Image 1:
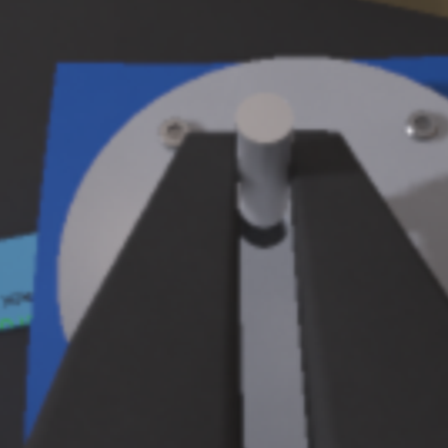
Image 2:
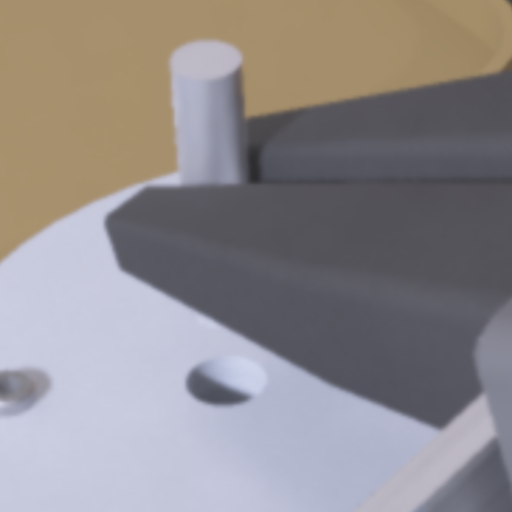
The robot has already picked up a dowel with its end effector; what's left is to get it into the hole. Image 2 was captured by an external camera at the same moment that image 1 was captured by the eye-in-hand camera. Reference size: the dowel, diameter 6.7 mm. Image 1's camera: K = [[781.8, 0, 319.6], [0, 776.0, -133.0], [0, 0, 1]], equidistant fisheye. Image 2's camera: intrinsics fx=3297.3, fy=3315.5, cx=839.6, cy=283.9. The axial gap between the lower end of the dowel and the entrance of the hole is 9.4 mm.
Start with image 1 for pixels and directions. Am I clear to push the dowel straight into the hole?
Yes. It's lined up and straight, so push it straight in.

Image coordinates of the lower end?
(264, 206)

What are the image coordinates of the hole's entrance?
(263, 225)

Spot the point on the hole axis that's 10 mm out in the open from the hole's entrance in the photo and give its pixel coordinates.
(264, 203)

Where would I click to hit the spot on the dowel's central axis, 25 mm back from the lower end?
(264, 134)

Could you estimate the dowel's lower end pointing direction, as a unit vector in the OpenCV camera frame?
[-0.06, 0.72, 0.69]

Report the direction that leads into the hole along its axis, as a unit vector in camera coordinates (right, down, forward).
[-0.07, 0.72, 0.69]

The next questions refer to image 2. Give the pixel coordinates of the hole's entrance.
(225, 381)

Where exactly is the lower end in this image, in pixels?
(223, 308)

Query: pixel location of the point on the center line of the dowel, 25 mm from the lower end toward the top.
(208, 100)

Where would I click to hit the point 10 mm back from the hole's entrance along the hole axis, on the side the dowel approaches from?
(220, 302)

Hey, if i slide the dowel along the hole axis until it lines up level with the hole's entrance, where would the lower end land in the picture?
(228, 381)

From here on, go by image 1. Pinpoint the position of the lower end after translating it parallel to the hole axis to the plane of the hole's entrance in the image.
(263, 226)
